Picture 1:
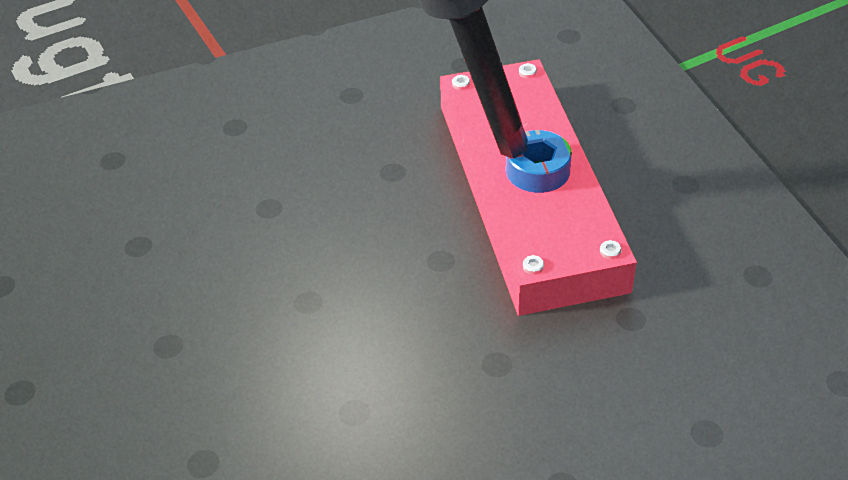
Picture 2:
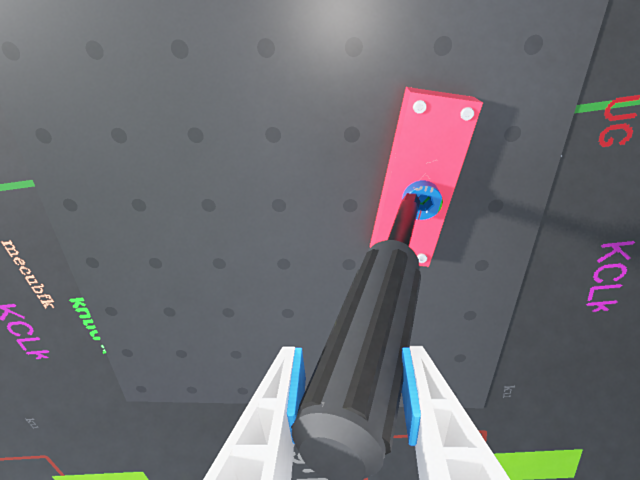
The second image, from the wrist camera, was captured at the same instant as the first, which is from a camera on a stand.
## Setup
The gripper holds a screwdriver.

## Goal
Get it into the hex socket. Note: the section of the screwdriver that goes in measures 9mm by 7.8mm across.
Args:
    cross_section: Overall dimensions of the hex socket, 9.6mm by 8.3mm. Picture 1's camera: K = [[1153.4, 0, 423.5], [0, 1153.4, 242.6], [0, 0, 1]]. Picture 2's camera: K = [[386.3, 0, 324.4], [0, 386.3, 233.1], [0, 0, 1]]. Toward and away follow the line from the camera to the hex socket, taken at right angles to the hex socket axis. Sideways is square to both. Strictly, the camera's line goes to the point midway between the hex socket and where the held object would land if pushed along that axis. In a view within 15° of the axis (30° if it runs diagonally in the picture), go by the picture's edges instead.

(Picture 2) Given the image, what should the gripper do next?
Tilt the screwdriver's rear end 14° right and 9° farther from the camera, pivoting on its leading end. Twist it 10° clockwise, as seen from its rear end. Move the screwdriver 5 mm right and 5 mm farther from the camera. Then guide it straight in.
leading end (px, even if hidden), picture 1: (514, 148)
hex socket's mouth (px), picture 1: (538, 150)
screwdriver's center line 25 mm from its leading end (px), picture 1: (492, 87)
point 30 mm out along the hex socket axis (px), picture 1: (543, 68)
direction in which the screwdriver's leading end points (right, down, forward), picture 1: [0.30, 0.60, 0.75]
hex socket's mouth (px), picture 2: (423, 203)
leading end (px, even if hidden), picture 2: (411, 200)
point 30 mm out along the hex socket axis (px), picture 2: (436, 234)
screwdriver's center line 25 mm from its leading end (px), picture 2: (404, 222)
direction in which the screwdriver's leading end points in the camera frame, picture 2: [0.30, -0.46, 0.84]
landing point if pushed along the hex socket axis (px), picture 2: (410, 199)
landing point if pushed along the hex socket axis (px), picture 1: (514, 151)
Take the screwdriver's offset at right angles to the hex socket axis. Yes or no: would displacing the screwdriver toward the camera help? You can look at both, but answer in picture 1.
No
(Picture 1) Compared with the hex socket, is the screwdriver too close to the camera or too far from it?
Too close
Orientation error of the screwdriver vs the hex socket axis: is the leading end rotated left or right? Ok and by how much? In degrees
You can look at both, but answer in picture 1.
15° right
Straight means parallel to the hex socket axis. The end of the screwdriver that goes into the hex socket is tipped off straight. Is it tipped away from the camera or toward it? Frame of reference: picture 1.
away
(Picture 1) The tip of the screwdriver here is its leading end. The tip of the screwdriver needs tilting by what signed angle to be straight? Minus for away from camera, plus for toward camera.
+5°
